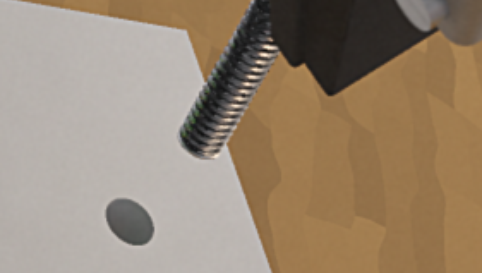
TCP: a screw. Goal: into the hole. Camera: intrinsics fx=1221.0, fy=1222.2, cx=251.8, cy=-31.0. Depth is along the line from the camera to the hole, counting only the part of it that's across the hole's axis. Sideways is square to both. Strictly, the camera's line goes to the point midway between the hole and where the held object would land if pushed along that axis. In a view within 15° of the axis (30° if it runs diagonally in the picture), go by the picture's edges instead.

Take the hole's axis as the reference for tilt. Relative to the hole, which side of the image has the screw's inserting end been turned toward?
Right
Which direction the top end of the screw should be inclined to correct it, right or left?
It should be inclined to the right.
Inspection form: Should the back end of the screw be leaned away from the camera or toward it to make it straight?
The back end should be leaned 3.9° toward the camera.
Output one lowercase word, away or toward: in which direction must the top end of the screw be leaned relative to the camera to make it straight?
toward
